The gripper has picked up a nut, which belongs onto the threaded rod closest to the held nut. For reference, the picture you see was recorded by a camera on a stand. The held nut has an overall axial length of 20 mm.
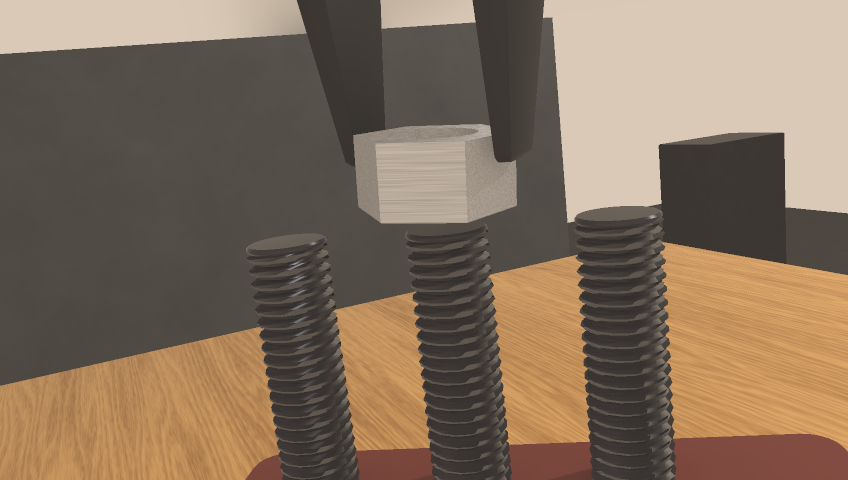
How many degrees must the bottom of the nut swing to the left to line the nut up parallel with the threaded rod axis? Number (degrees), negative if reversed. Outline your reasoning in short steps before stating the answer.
Bottom at [436, 207]
20 mm back along its center line: [432, 134]
If it were straight, that would be at [428, 134]
The difference has a component of 4.6 px to the right
At about 3.7 px/mm, that's 4.6 / 3.7 = 1.2 mm
Its back end leans asin(1.2 / 20) = 3° that way, so its bottom points to the left
=> -3

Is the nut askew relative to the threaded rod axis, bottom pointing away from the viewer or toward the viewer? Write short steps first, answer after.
If it were straight, the nut would be seen about 82° from end-on
It's seen about 78° from end-on
Its back end leans 82 - 78 = 4° toward the viewer, so its bottom points away from the viewer
=> away

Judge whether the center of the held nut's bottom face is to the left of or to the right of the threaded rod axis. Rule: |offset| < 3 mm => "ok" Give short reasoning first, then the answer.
Bottom at [436, 207], threaded rod at [445, 227]
Gap along the axis ≈ 6.3 mm
Pushed straight on, it lands at [438, 229]
Its miss has a component of 7.6 px to the left
Scale that way ≈ 3.59 px/mm
Offset = 7.6 / 3.59 = 2.1 mm
=> ok

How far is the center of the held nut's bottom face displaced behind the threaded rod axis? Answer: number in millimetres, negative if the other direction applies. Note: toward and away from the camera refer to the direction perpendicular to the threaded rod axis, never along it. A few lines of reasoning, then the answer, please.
Bottom at [436, 207], threaded rod at [445, 227]
Gap along the axis ≈ 6.3 mm
Pushed straight on, it lands at [438, 229]
Its miss has a component of 0.8 px toward the viewer
Scale that way ≈ 0.63 px/mm
Offset = 0.8 / 0.63 = 1.3 mm
=> -1.3

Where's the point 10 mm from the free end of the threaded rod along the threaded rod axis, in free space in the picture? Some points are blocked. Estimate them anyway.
[442, 192]
